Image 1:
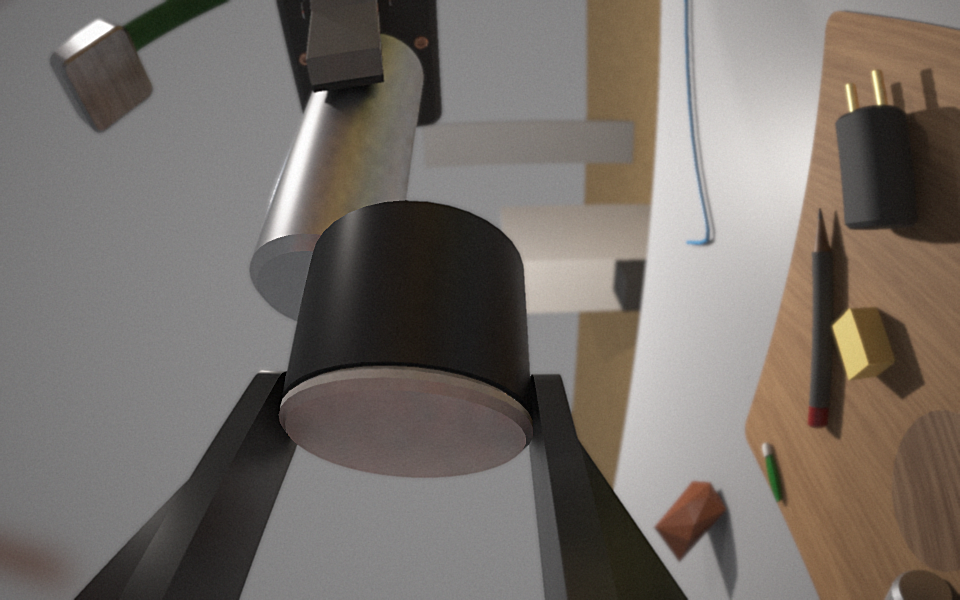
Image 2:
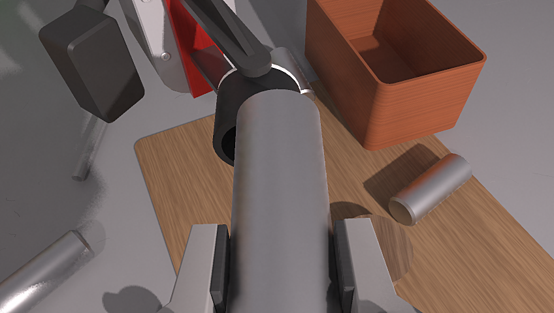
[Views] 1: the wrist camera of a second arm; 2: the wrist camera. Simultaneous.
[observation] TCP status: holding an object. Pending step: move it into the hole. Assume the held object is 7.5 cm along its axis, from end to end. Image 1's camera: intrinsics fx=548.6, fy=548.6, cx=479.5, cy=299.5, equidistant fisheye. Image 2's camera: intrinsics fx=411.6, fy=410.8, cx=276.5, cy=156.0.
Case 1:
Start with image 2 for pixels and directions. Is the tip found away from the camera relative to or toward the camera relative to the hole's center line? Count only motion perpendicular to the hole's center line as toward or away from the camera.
Toward
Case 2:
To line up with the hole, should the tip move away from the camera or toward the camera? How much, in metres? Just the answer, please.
Away, 0.0193 m
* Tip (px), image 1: (319, 293)
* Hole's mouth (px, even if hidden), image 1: (417, 275)
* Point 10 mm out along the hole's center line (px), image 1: (421, 229)
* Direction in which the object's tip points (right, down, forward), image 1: [0.00, 0.81, -0.58]
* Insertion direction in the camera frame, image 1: [0.00, 0.81, -0.58]
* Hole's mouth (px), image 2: (258, 146)
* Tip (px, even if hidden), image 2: (278, 115)
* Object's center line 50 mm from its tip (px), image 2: (282, 255)
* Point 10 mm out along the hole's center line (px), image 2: (258, 167)
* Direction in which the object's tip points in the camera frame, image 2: [-0.02, -0.79, 0.61]
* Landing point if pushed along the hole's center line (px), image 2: (278, 110)
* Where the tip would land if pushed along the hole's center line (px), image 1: (317, 304)
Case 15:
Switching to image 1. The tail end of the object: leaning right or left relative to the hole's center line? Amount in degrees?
0.0 deg
